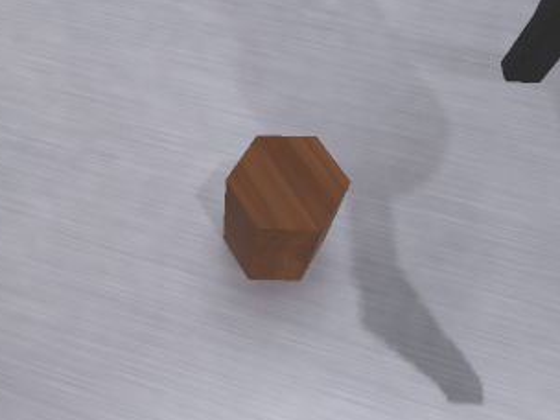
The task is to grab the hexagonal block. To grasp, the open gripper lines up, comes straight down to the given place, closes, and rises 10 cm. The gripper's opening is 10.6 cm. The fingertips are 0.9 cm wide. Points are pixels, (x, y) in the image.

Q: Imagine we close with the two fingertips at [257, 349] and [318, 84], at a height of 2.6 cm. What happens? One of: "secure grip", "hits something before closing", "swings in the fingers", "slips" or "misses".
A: secure grip
